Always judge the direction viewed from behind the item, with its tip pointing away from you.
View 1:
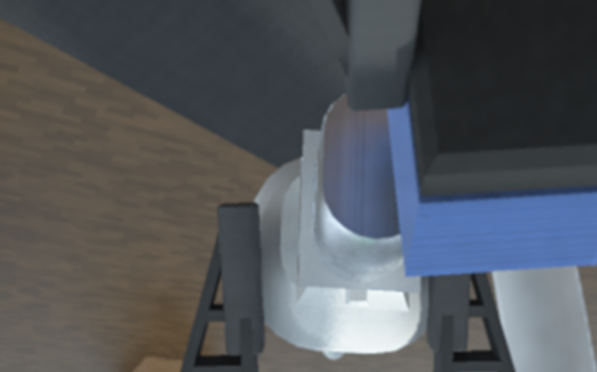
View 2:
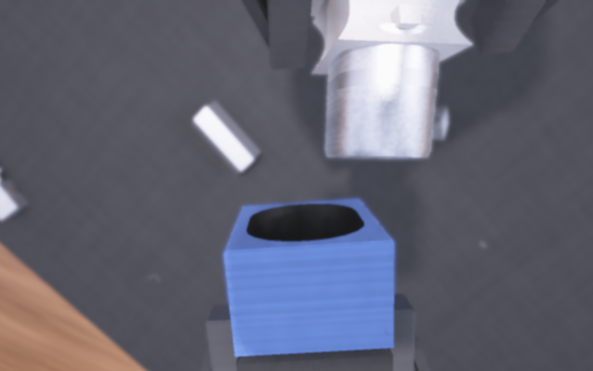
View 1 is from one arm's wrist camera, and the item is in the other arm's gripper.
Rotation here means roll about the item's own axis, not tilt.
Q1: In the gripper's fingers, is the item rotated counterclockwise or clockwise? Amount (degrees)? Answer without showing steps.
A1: counterclockwise, 3°
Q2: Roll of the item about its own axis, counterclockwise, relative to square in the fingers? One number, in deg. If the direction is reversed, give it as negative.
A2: 3
